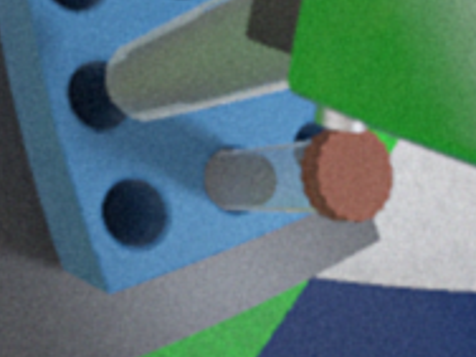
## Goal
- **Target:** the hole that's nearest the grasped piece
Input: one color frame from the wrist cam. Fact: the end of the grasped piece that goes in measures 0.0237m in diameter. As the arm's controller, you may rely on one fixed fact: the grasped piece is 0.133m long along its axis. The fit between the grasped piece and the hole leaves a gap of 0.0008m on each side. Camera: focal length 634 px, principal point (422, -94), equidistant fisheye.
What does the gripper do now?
It's lined up and straight, so guide it straight in.
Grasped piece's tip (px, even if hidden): (141, 81)
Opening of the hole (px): (101, 94)
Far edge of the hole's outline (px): (131, 83)
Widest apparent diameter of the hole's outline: 72 px
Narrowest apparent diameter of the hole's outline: 64 px
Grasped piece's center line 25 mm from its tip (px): (174, 69)
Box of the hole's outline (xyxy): [68, 59, 133, 129]
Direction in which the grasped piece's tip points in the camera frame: [-0.71, 0.35, 0.61]
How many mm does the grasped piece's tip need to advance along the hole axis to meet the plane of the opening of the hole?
Hard to tell at this size: probably 36 to 61 mm. A closer look would settle it.
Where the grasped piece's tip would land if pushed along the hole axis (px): (102, 95)
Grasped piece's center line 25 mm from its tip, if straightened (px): (174, 69)
